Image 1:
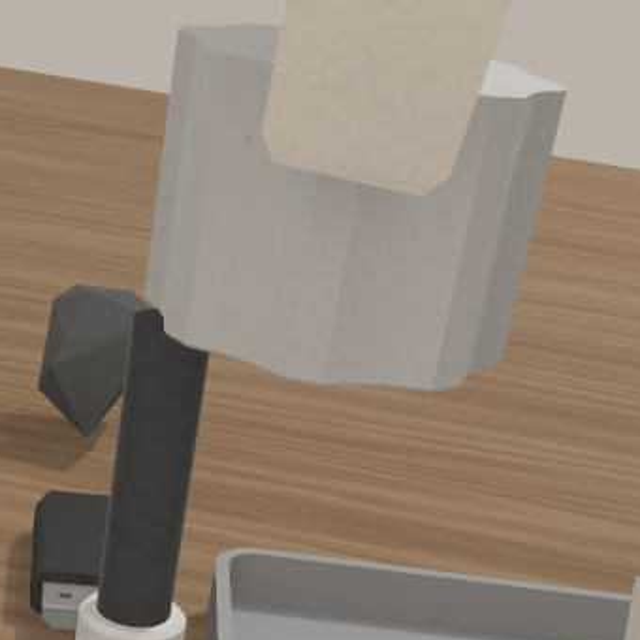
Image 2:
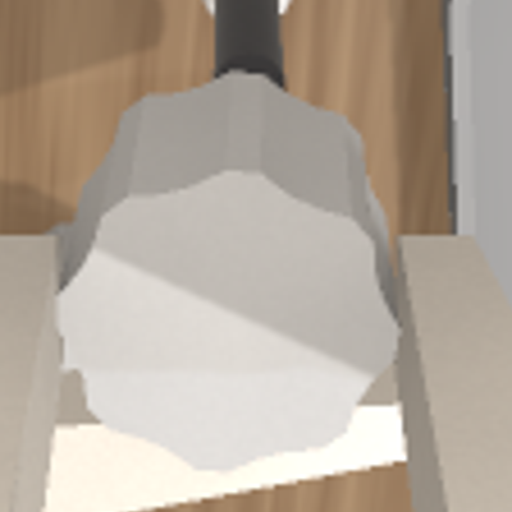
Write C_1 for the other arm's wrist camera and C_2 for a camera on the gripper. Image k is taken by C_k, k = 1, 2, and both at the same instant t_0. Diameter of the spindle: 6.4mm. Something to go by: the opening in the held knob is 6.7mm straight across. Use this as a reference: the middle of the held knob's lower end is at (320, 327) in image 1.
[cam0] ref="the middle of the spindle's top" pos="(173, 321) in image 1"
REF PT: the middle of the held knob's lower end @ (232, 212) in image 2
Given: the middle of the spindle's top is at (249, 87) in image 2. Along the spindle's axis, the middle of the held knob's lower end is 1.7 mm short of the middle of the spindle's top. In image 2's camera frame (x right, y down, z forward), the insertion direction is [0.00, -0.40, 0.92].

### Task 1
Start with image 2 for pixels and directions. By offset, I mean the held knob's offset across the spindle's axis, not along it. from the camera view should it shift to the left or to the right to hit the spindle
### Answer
to the right
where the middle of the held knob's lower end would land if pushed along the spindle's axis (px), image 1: (316, 348)
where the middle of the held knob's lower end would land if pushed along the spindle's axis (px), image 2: (232, 203)
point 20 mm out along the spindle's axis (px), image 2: (252, 187)
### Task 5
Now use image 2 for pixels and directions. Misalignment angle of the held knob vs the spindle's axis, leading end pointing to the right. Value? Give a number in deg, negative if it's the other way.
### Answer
1
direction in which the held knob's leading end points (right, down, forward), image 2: [0.02, -0.40, 0.92]
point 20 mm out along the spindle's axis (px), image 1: (209, 57)
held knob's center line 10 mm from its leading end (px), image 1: (344, 198)
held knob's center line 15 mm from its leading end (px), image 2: (228, 295)
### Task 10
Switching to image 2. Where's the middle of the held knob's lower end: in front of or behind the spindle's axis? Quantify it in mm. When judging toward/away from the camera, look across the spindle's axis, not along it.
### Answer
11.3 mm behind
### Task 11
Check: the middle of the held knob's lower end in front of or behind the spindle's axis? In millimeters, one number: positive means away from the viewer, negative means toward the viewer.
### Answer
11.3
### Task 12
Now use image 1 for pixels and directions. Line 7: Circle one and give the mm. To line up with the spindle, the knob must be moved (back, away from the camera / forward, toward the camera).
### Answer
Back, away from the camera, 1.5 mm
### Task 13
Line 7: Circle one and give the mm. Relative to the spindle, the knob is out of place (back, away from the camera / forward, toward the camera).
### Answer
Forward, toward the camera, 1.5 mm
